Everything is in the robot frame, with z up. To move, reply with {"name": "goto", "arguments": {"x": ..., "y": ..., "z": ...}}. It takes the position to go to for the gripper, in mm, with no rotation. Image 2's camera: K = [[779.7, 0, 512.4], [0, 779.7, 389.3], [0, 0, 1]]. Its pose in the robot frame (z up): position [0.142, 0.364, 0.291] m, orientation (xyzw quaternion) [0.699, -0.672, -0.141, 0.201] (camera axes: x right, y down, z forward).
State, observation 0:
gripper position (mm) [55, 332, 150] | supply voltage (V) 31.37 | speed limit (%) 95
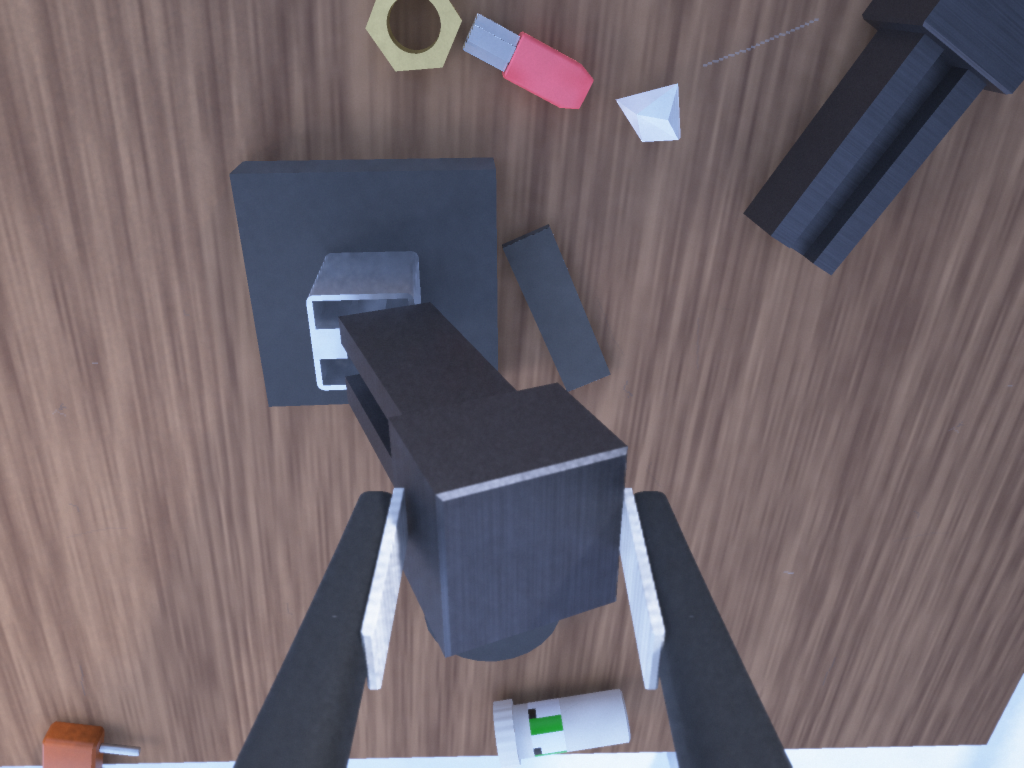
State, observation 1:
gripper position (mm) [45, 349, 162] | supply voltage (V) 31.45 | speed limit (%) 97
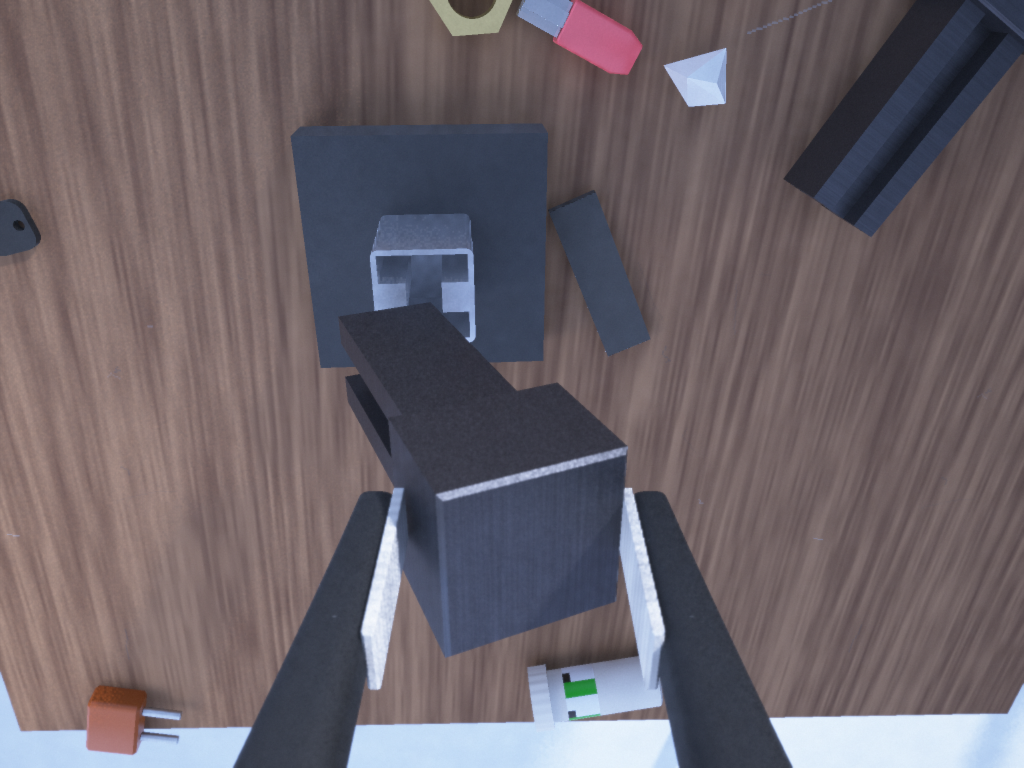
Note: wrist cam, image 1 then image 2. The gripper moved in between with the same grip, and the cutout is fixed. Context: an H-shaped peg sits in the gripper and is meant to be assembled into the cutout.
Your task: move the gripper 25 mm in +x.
{"name": "goto", "arguments": {"x": 70, "y": 349, "z": 162}}
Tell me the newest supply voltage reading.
31.45 V
